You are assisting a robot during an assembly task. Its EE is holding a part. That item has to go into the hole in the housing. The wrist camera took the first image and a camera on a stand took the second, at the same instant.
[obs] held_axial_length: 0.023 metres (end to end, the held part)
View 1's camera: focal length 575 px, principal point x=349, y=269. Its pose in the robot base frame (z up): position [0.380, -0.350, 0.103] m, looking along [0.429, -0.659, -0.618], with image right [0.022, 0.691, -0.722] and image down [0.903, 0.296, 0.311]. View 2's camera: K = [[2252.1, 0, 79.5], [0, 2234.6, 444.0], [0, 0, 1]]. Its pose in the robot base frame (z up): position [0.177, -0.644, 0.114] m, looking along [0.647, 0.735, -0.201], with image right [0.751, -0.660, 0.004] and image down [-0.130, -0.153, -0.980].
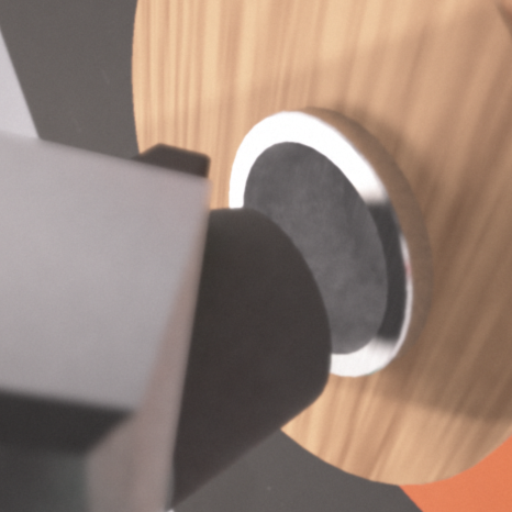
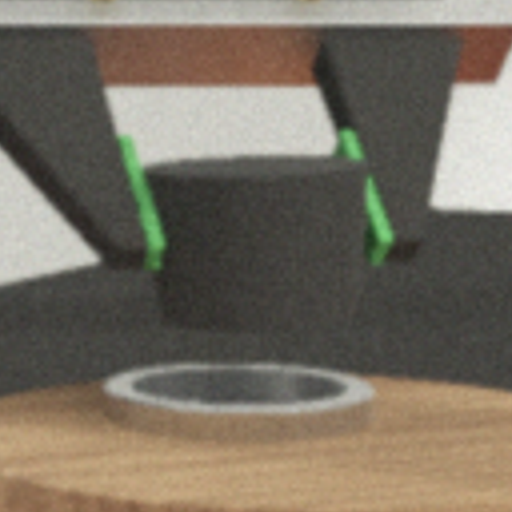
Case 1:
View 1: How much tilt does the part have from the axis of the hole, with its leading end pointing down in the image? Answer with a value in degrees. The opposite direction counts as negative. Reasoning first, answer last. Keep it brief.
Leading end at x=259, y=310
10 mm back along its center line: x=196, y=336
If it were straight, that would be at x=195, y=338
The difference has a component of 1.9 px up in the image
At about 7.82 px/mm, that's 1.9 / 7.82 = 0.2 mm
Its tail end leans asin(0.2 / 10) = 1° that way, so its leading end points down in the image
Answer: 1

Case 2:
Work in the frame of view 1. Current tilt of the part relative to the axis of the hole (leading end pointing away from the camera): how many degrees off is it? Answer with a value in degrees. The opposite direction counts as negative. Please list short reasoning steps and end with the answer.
If it were straight, the part would be seen about 62° from end-on
It's seen about 60° from end-on
Its tail end leans 62 - 60 = 2° closer to the camera, so its leading end points farther from the camera
Answer: 2

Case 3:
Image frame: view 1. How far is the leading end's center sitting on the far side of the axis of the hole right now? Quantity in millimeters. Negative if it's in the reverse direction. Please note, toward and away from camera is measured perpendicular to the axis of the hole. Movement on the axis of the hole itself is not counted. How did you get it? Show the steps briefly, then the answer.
View 1: leading end at x=259, y=310, hole at x=305, y=252
View 2: leading end at x=256, y=316, hole at x=238, y=385
Let g be the gap along the axis, d the offset away from view 1's camera, and s the offset downward in view 1
s ≈ 5.2 mm
In view 1 it looks 8.8 mm out along the axis: 0.82 g + 0.57 d - 0.02 s = 8.8
In view 2 it looks 2.5 mm across the axis (right is positive): 0.97 d + 0.23 s = 2.5
Solving: g = 9.9 mm, d = 1.3 mm
Answer: 1.3

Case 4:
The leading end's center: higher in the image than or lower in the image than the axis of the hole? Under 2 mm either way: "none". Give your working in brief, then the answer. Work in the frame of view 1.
Leading end at x=259, y=310, hole at x=305, y=252
Gap along the axis ≈ 9.9 mm
Pushed straight in, it lands at x=314, y=286
Its miss has a component of 35.0 px down in the image
Scale that way ≈ 6.74 px/mm
Offset = 35.0 / 6.74 = 5.2 mm
Answer: Lower
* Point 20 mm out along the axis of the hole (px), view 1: x=183, y=298
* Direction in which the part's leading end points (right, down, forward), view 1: [0.71, -0.28, 0.64]
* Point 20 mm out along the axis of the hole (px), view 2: x=241, y=253
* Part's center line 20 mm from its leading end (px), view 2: x=254, y=184
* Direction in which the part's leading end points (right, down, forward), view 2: [0.03, 0.98, 0.21]
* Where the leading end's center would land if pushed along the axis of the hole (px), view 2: x=255, y=380

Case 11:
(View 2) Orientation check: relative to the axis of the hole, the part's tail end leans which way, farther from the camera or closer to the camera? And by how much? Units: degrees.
Closer, 1 degree
